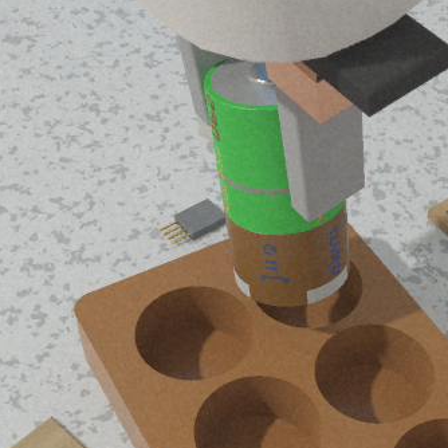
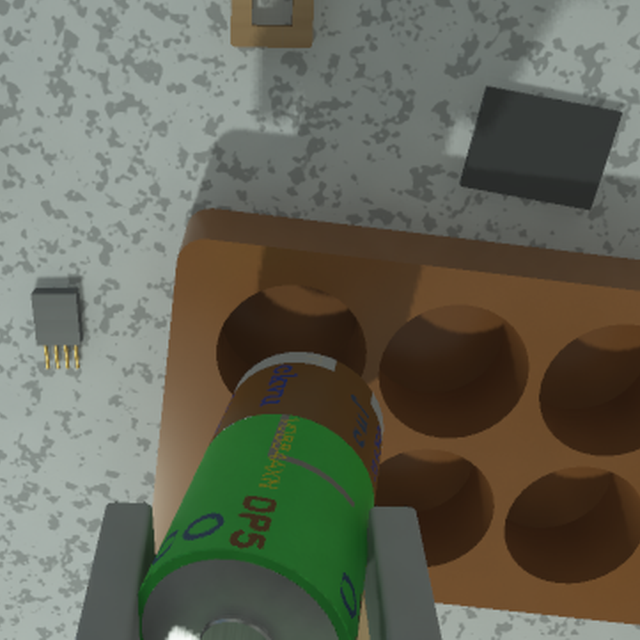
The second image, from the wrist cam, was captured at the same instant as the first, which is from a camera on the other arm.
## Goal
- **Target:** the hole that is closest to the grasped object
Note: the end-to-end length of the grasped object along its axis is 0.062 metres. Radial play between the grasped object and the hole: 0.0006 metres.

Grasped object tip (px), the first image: (292, 269)
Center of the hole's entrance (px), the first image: (306, 283)
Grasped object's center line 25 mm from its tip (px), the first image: (284, 197)
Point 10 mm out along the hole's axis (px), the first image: (308, 261)
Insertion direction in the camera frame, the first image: [-0.07, 0.64, 0.76]
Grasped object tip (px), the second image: (305, 421)
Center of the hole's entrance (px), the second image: (291, 354)
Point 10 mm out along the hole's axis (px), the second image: (292, 376)
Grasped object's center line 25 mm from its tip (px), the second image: (284, 493)
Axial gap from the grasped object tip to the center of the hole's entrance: 14 mm
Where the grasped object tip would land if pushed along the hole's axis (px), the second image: (303, 386)
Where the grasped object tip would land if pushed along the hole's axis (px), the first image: (290, 301)

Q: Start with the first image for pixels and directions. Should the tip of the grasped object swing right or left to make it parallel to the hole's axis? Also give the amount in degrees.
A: 7.0 degrees left

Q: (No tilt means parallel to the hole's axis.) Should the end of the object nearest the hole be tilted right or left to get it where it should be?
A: left

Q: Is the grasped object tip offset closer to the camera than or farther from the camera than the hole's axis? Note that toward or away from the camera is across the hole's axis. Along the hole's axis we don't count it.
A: Closer

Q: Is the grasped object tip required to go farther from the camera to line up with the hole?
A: Yes

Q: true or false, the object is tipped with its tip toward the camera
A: true

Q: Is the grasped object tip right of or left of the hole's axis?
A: Left

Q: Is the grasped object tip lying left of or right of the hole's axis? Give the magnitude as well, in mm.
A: 4 mm left

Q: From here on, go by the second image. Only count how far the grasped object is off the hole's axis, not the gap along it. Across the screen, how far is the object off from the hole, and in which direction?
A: 2 mm to the right
